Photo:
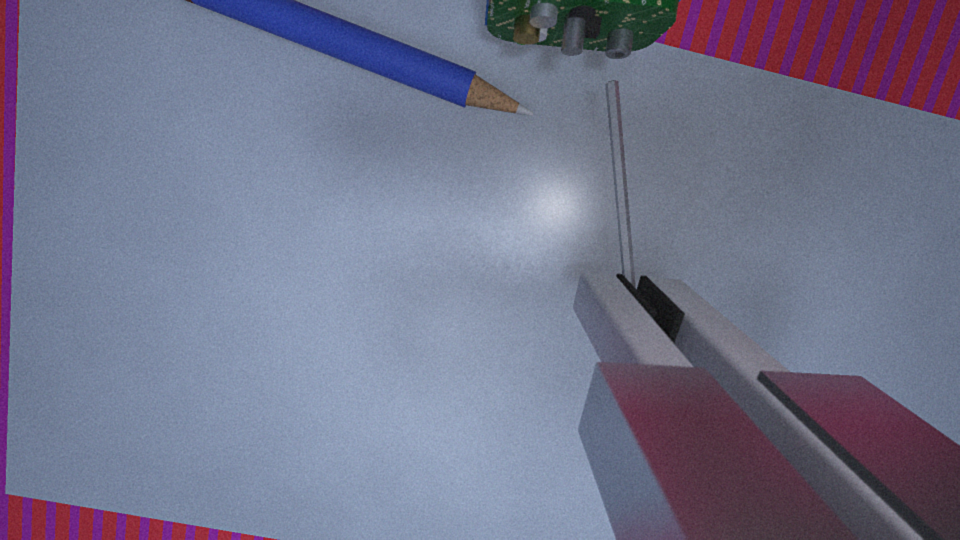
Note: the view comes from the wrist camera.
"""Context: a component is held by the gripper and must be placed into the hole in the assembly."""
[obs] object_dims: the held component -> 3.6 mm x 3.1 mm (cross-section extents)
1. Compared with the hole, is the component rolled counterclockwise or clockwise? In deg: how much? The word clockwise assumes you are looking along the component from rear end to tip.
Hard to tell from this view: somewhere between 10° clockwise and 26° counterclockwise. A closer look or another angle would help.
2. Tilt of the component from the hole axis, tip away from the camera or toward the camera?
Toward
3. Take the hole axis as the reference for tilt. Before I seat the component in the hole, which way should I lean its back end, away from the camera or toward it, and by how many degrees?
Toward the camera, by 4 degrees.
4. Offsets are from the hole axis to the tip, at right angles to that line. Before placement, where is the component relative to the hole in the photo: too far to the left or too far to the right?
It's too far to the left.
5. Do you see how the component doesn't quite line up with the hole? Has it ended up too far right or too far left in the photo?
It's ended up too far left.
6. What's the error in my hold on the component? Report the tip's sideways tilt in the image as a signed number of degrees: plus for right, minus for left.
-13°
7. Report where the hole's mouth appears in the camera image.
(617, 55)
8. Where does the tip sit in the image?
(611, 81)
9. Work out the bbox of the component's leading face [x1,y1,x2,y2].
[605, 79, 617, 83]
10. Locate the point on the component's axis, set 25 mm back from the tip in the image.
(619, 171)
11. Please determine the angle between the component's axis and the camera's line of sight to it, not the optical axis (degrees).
77
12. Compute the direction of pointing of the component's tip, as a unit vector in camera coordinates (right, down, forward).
[-0.15, -0.98, -0.16]
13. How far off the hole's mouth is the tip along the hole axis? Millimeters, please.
6 mm
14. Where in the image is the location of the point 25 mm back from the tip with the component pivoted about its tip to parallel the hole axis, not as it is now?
(599, 171)
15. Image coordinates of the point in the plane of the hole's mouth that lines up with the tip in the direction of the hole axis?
(614, 57)
